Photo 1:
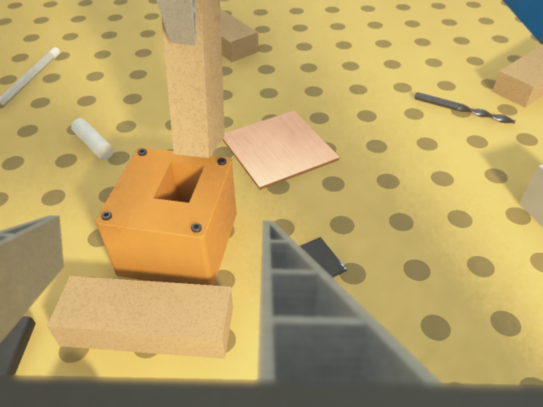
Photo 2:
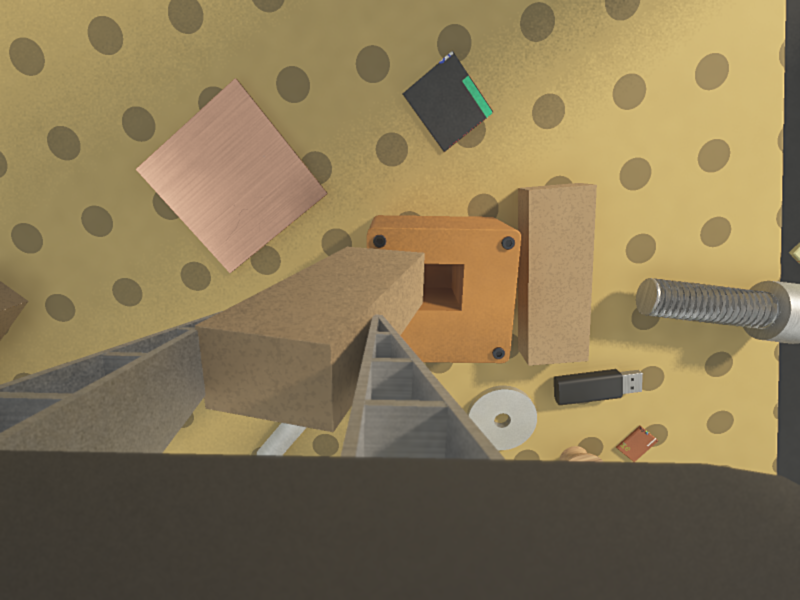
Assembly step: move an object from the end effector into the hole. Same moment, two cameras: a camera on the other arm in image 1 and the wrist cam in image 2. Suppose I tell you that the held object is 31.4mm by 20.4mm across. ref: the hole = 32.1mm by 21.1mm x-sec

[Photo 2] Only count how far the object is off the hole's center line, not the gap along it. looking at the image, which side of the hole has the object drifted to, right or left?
left
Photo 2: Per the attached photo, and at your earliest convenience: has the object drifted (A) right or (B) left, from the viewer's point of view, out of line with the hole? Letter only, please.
B
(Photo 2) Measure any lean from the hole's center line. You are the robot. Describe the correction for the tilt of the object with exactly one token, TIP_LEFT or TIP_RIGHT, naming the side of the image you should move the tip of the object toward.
TIP_LEFT
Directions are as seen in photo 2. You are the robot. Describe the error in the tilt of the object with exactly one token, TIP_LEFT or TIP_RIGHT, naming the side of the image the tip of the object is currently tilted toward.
TIP_RIGHT
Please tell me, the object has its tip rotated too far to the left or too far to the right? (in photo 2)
Too far to the right.
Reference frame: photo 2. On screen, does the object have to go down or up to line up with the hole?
Down
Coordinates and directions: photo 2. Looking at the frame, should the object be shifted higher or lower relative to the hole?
Lower
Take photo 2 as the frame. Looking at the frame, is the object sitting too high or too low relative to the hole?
Too high
